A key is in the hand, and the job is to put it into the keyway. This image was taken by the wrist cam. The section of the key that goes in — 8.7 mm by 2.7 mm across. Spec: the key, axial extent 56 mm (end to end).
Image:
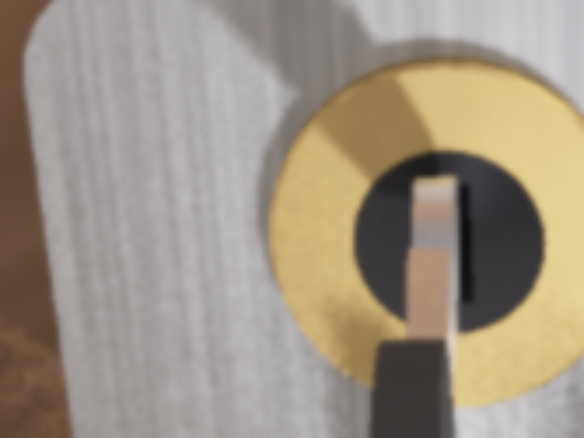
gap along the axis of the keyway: 2.1 mm
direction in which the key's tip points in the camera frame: [0.00, -0.65, 0.76]
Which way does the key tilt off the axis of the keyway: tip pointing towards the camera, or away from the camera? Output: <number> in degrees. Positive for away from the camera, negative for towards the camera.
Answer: -11
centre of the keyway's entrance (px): x=449, y=244
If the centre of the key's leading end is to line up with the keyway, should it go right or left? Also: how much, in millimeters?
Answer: right, 1.5 mm
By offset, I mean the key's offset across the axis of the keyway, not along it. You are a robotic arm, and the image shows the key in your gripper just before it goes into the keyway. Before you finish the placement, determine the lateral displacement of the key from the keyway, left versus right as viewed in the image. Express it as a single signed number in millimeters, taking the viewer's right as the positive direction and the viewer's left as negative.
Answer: -1.5 mm
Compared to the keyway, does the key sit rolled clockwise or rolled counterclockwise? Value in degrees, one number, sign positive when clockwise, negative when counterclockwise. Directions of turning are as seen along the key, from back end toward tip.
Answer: 0
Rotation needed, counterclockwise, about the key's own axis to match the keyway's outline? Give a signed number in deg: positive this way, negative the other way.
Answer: 0
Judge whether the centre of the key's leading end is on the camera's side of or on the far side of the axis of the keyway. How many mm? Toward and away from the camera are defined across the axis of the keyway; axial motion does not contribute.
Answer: camera's side, 4.5 mm
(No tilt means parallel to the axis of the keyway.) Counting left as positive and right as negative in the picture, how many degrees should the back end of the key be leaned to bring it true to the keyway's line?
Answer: 4°
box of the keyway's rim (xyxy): [423, 183, 473, 303]
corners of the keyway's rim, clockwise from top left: x=423, y=184, x=470, y=183, x=473, y=302, x=429, y=303
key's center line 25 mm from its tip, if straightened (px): x=412, y=323
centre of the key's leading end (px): x=438, y=193
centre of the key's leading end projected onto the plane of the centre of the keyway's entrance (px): x=439, y=184
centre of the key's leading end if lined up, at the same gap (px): x=447, y=253
